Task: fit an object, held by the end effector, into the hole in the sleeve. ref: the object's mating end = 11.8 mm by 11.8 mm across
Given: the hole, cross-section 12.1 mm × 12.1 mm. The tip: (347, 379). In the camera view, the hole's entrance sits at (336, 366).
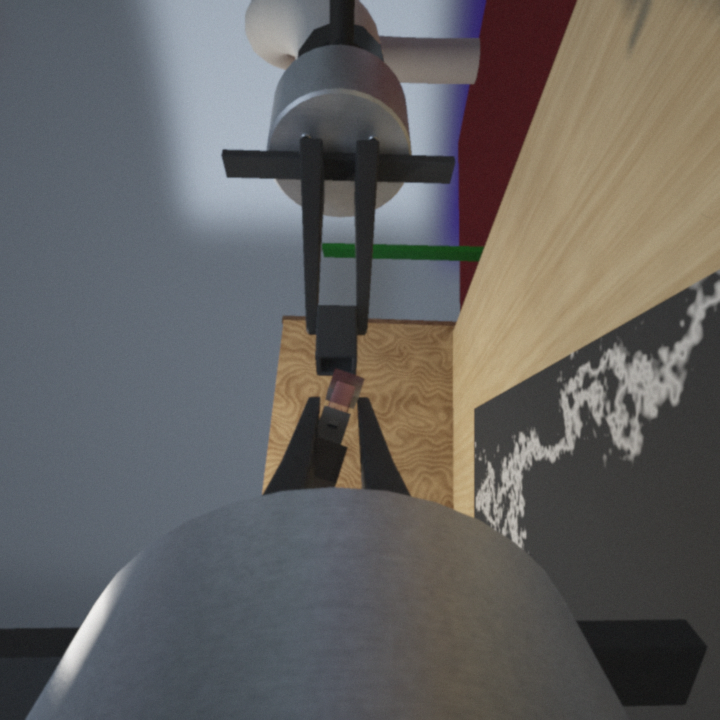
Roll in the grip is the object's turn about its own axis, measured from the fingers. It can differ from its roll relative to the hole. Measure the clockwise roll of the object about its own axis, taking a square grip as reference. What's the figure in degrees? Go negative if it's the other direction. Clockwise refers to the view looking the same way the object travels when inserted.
+7
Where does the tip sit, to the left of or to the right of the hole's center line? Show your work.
Tip at (347, 379), hole at (336, 366)
Gap along the axis ≈ 6.3 mm
Pushed straight in, it lands at (347, 365)
Its miss has a component of 11.6 px right
Scale that way ≈ 2.53 px/mm
Offset = 11.6 / 2.53 = 4.6 mm
Answer: Right
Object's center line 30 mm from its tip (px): (323, 451)
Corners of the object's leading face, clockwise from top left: (335, 368), (364, 378), (359, 389), (332, 380)
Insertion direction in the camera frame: [-0.01, -0.86, 0.51]
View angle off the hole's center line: 60 deg
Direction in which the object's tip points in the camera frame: [0.27, -0.83, 0.49]
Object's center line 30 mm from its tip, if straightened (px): (347, 454)
